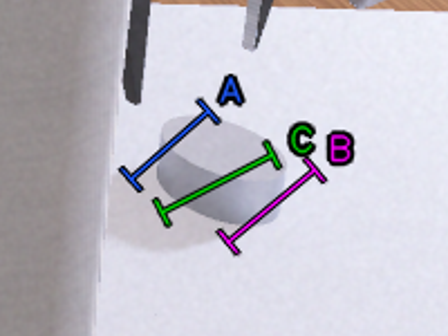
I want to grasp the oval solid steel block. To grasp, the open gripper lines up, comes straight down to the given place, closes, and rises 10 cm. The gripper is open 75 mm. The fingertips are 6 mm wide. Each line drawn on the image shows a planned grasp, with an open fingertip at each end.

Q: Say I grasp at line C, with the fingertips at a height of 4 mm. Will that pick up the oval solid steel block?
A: Yes
